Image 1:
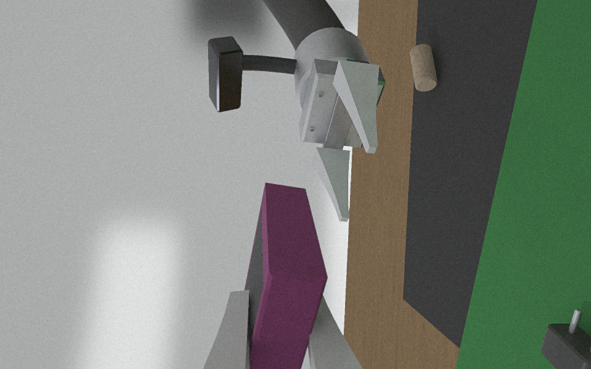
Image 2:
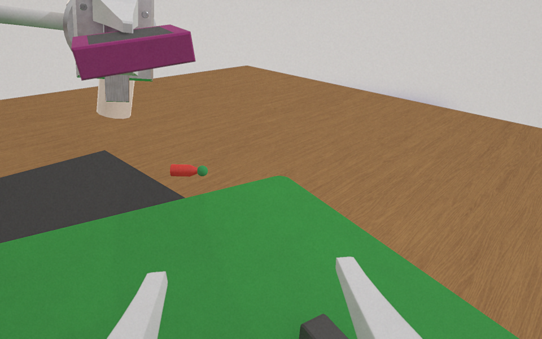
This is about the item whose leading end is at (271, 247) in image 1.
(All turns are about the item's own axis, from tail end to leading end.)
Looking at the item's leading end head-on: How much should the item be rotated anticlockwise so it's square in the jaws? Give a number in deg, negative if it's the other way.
-13
